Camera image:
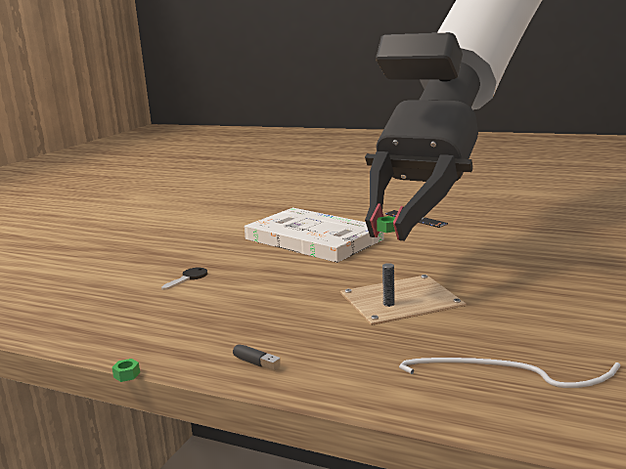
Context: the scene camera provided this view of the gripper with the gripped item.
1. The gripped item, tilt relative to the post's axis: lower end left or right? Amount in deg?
0°
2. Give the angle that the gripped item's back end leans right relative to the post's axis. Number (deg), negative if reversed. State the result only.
0
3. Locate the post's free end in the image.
[388, 265]
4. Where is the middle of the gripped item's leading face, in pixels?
[387, 229]
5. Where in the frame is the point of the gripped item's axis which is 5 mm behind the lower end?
[387, 223]
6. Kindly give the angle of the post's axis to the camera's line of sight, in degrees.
68°
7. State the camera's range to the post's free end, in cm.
54.3 cm
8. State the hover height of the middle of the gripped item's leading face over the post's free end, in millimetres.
30.9 mm
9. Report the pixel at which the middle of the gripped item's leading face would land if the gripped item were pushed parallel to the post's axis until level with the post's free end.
[388, 265]
